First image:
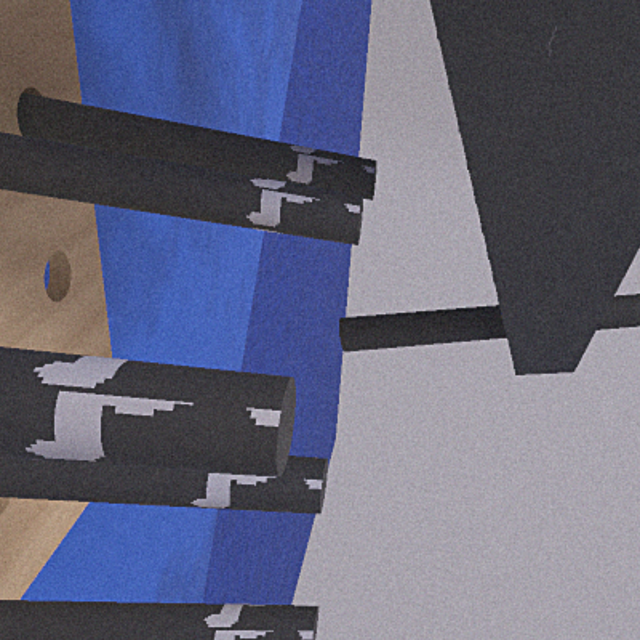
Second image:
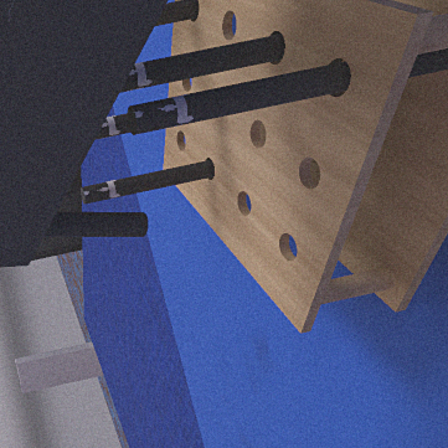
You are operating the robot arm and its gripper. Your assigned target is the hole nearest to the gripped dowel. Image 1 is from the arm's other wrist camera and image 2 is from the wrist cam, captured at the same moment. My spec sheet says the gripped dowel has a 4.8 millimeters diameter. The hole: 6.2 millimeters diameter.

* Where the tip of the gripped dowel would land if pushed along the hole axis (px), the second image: (306, 189)
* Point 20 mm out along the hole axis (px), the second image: (210, 194)
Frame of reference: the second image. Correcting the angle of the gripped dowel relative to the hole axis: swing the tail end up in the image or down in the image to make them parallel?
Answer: Down
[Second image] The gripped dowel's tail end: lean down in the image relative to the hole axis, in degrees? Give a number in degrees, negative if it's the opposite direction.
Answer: -12
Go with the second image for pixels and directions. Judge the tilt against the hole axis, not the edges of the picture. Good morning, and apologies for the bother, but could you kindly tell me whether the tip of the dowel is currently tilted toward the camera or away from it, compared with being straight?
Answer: Away
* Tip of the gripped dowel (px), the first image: (343, 334)
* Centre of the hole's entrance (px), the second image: (309, 173)
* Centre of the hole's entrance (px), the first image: (58, 276)
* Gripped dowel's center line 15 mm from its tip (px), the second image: (69, 224)
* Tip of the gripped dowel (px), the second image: (142, 224)
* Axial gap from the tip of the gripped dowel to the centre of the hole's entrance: 33.5 mm
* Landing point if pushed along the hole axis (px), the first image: (64, 300)
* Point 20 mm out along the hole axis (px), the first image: (236, 299)
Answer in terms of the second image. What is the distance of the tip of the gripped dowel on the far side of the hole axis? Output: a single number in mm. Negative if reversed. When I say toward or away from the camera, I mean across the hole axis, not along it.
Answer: +1.7
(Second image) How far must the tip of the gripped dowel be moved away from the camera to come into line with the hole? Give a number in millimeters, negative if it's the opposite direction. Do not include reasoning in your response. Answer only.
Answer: -1.7
